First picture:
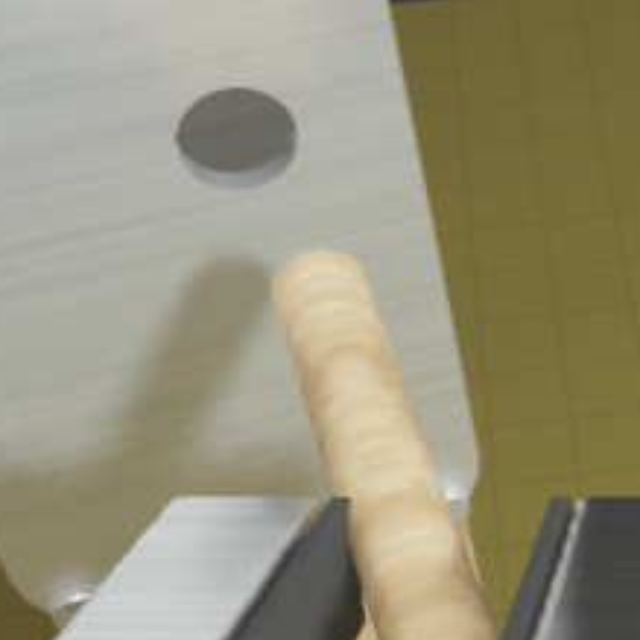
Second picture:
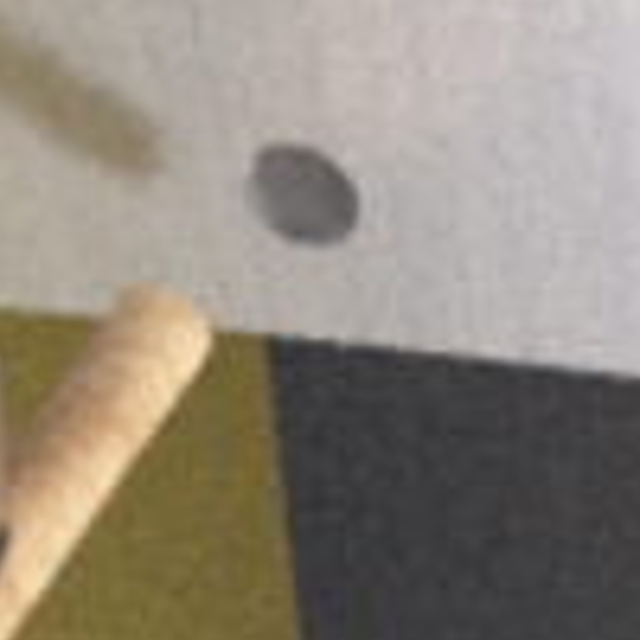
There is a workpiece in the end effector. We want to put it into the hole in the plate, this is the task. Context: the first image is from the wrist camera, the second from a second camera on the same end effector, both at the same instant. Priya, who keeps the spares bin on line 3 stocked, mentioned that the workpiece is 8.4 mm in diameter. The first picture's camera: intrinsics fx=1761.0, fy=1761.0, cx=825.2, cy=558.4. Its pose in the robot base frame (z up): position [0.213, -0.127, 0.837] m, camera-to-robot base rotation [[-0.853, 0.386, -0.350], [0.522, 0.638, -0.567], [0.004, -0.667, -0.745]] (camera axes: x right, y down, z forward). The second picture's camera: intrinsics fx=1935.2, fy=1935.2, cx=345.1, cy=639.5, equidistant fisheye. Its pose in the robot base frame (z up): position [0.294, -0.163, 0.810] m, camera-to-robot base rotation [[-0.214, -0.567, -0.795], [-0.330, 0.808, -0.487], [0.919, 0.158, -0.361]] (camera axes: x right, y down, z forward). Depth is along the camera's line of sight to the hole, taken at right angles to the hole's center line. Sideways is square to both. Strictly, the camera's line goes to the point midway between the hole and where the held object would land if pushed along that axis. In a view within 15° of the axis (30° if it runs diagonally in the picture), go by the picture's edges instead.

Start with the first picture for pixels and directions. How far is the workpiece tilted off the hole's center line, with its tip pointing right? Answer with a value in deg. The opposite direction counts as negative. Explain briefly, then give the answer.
Tip at (317, 283)
30 mm back along its center line: (396, 516)
If it were straight, that would be at (394, 509)
The difference has a component of 0.1 px right
At about 12.96 px/mm, that's 0.1 / 12.96 = 0.0 mm
Its tail end leans asin(0.0 / 30) = 0° that way
Answer: 0
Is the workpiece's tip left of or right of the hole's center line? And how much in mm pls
right, 2.7 mm
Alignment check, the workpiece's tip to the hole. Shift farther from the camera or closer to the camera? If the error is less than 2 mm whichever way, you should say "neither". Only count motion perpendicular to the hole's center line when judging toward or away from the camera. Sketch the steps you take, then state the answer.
The first picture: tip at (317, 283), hole at (237, 139)
The second picture: tip at (167, 320), hole at (300, 196)
Let g be the gap along the axis, d the offset away from the first picture's camera, and s the offset to the right in the first picture
s ≈ 2.7 mm
In the first picture it looks 13.5 mm out along the axis: 0.54 g + 0.84 d - 0.01 s = 13.5
In the second picture it looks -3.3 mm across the axis (right is positive): -0.77 d + 0.64 s = -3.3
Solving: g = 14.9 mm, d = 6.5 mm
Answer: closer
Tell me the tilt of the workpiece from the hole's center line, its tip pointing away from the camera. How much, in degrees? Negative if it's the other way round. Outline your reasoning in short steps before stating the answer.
If it were straight, the workpiece would be seen about 38° from end-on
It's seen about 39° from end-on
Its tail end leans 39 - 38 = 1° farther from the camera, so its tip points closer to the camera
Answer: -1
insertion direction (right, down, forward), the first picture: [-0.38, -0.69, 0.62]
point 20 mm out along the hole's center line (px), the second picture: (203, 338)
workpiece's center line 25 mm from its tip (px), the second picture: (18, 524)
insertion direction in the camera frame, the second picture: [0.36, -0.71, 0.61]
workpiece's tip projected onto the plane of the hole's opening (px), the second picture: (238, 219)
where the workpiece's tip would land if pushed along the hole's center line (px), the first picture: (286, 190)
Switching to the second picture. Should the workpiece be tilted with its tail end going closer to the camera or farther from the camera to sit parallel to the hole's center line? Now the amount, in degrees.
closer, 1°
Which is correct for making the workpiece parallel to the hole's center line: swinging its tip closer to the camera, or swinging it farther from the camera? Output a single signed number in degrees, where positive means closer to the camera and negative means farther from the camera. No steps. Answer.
-1
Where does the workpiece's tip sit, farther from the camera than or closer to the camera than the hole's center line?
farther
